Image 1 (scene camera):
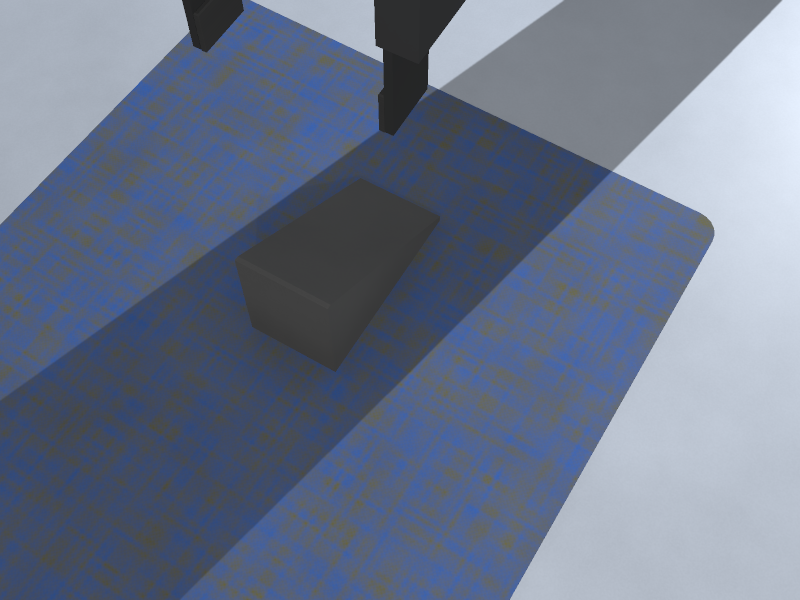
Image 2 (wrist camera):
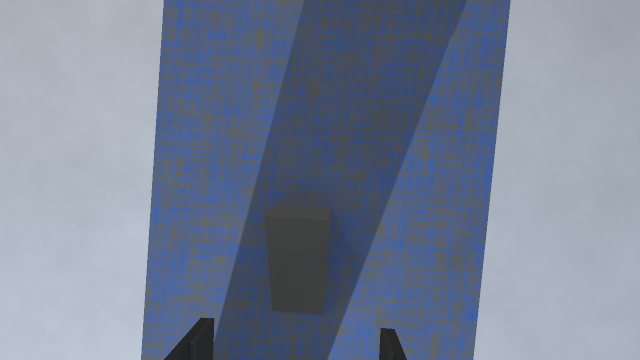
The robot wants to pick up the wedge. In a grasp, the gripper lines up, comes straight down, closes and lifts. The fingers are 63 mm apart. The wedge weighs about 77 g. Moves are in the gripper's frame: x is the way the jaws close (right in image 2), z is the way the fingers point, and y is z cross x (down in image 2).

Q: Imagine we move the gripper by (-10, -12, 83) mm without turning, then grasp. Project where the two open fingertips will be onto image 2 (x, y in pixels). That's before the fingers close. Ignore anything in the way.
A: (248, 252) and (343, 257)

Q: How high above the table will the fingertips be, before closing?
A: 32 mm

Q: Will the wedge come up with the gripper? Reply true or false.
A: true

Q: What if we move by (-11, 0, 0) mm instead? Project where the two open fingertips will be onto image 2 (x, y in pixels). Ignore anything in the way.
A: (184, 342) and (348, 352)

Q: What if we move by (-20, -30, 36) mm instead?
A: (203, 241) and (328, 247)

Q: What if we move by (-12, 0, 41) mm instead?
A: (222, 297) and (343, 304)

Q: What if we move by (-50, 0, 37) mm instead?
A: (144, 296) and (267, 303)

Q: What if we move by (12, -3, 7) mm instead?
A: (250, 327) and (407, 337)

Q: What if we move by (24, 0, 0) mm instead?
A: (276, 348) and (444, 358)
